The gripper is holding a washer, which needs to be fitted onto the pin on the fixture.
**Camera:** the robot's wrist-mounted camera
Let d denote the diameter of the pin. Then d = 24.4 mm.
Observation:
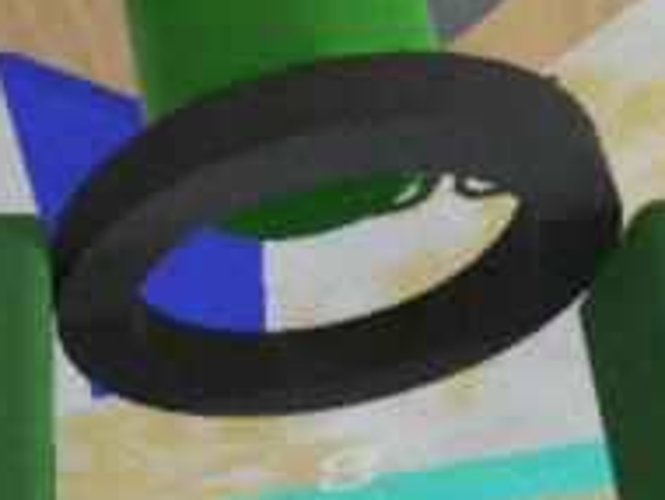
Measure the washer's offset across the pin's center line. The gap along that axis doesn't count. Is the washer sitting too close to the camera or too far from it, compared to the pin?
Too close
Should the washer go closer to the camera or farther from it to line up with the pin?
Farther
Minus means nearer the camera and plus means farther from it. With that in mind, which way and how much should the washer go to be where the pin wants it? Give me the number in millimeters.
+1 mm
